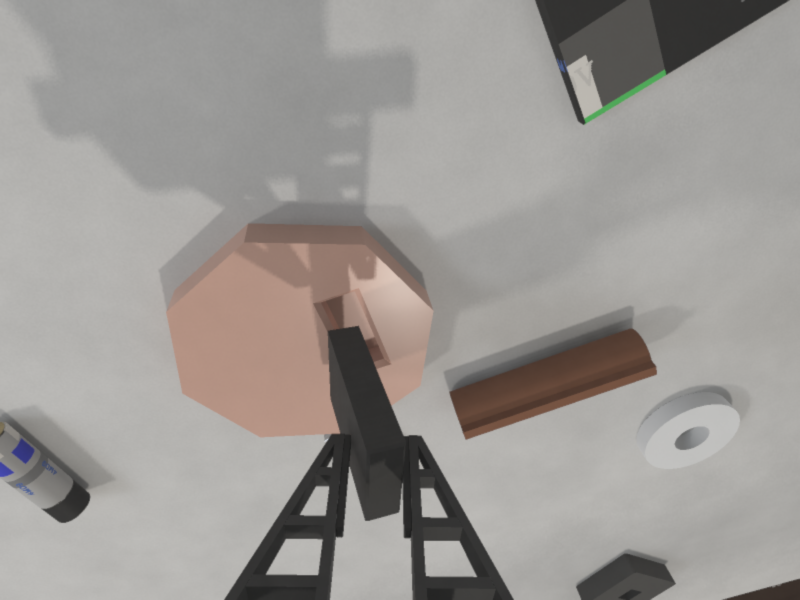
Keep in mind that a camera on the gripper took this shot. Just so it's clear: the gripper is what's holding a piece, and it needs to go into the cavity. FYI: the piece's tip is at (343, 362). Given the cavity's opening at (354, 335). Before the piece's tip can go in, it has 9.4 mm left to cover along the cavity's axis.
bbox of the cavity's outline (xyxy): [320, 294, 384, 372]
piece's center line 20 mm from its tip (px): (358, 405)
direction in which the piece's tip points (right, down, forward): [-0.31, -0.57, 0.76]
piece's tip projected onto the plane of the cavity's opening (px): (341, 344)
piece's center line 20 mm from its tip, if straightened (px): (347, 406)
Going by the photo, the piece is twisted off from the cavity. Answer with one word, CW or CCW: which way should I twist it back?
CCW
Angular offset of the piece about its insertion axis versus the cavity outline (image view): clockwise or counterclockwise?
clockwise
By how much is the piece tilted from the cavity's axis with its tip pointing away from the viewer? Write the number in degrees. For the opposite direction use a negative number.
-1
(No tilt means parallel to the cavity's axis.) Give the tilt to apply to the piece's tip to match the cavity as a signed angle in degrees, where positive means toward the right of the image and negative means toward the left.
+9°
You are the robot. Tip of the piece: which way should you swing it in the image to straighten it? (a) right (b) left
a
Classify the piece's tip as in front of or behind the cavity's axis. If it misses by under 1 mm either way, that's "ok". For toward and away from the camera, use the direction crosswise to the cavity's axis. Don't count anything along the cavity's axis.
behind
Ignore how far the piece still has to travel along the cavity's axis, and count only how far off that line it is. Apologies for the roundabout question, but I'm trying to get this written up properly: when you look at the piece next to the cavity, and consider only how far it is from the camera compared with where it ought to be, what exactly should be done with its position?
Move it closer to the camera
